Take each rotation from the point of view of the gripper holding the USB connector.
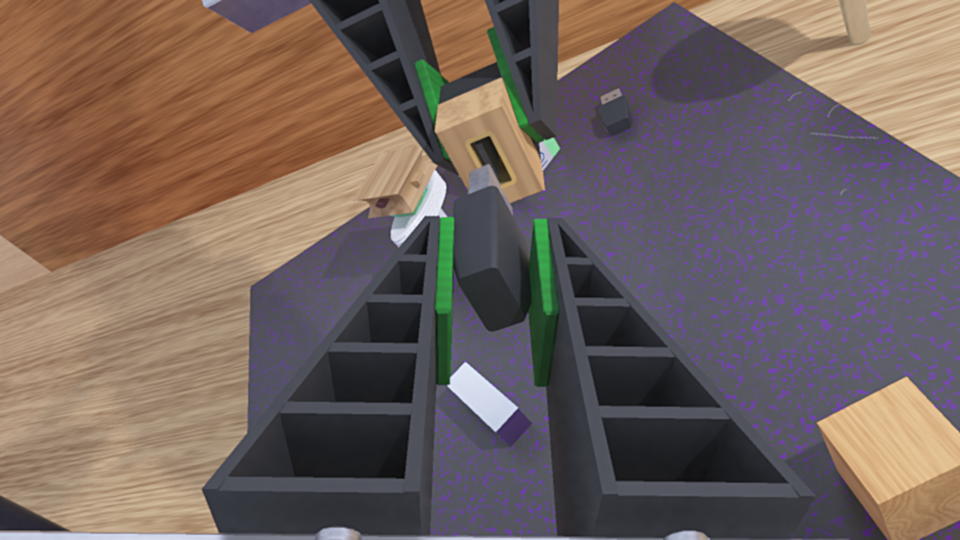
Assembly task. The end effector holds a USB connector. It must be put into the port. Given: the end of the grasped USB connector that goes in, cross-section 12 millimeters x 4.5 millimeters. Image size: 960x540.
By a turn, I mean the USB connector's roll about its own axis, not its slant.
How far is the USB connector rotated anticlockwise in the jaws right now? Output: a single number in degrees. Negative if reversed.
26.6
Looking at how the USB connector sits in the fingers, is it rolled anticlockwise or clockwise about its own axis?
anticlockwise
